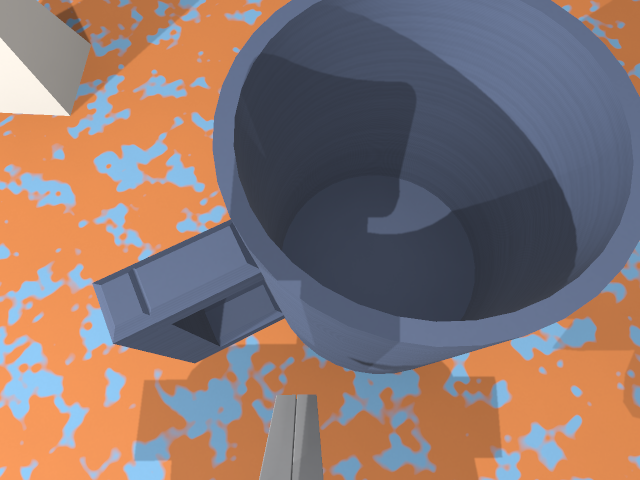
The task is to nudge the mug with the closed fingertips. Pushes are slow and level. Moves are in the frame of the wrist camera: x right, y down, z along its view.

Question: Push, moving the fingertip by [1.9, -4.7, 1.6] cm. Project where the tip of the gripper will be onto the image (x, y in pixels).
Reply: [373, 208]

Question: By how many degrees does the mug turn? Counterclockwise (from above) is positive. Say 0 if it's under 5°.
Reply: 0
